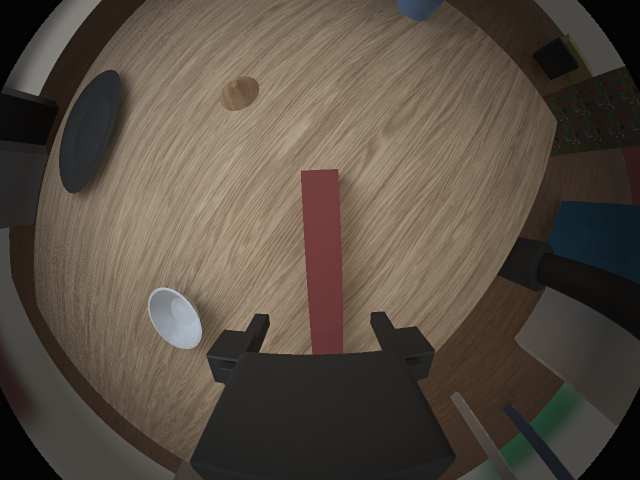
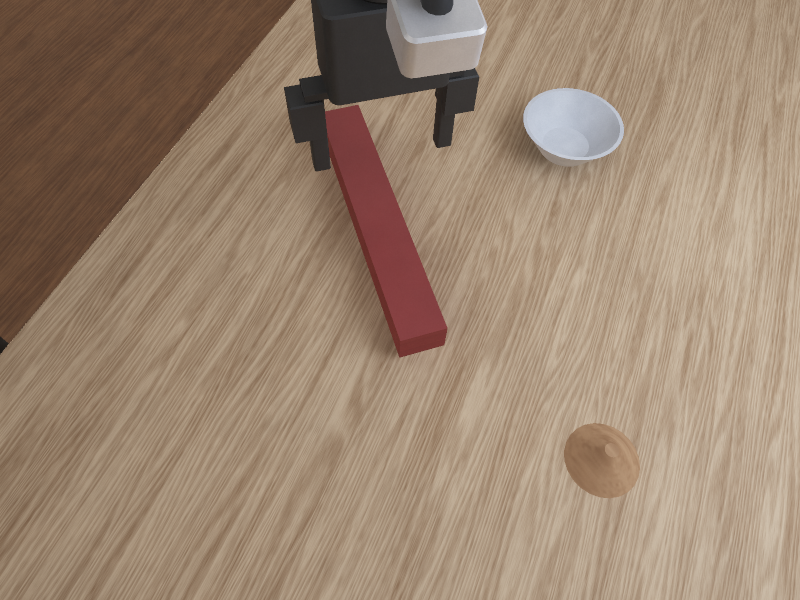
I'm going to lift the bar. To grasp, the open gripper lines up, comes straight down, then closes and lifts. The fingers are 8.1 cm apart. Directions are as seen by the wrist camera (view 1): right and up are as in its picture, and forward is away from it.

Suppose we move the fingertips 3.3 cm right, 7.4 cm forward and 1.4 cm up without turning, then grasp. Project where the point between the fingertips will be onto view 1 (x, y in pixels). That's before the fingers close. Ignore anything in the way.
(349, 284)

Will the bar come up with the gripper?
No

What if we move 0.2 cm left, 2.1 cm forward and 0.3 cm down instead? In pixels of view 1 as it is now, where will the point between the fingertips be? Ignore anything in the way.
(317, 314)

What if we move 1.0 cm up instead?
(320, 308)

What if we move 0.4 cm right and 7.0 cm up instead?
(325, 231)

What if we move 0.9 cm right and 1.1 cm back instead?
(332, 324)

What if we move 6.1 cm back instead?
(320, 358)

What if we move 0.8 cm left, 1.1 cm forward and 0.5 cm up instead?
(310, 309)

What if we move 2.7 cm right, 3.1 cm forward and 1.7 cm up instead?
(349, 290)

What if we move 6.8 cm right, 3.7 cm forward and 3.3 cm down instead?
(386, 334)
